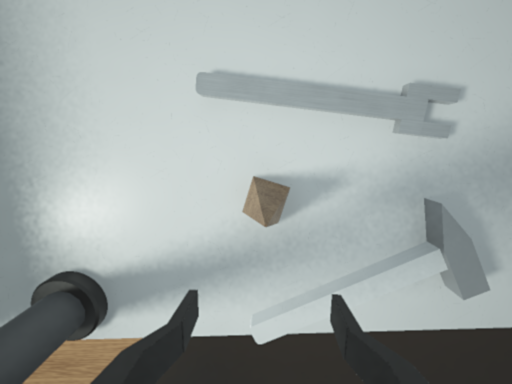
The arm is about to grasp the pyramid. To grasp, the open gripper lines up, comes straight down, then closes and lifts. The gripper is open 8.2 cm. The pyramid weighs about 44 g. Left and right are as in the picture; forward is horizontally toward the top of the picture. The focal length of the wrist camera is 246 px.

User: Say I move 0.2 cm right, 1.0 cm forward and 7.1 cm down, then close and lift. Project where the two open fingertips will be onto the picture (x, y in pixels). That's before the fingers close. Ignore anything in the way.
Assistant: (222, 244) and (313, 246)

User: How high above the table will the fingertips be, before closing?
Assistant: 7.9 cm

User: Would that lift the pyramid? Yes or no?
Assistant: No

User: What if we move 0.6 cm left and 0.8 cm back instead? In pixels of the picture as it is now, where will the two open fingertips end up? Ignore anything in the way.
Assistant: (190, 313) and (320, 318)

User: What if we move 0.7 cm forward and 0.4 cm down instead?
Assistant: (200, 288) and (329, 292)

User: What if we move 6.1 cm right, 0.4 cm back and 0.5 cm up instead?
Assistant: (297, 316) and (437, 322)

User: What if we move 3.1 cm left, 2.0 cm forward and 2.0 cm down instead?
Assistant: (161, 257) and (278, 261)

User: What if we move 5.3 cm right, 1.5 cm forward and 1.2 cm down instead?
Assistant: (282, 274) and (410, 278)

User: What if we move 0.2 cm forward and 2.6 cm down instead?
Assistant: (208, 277) and (321, 281)

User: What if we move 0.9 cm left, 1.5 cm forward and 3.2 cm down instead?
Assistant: (197, 257) and (307, 260)

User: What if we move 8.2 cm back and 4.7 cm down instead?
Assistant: (217, 353) and (311, 357)
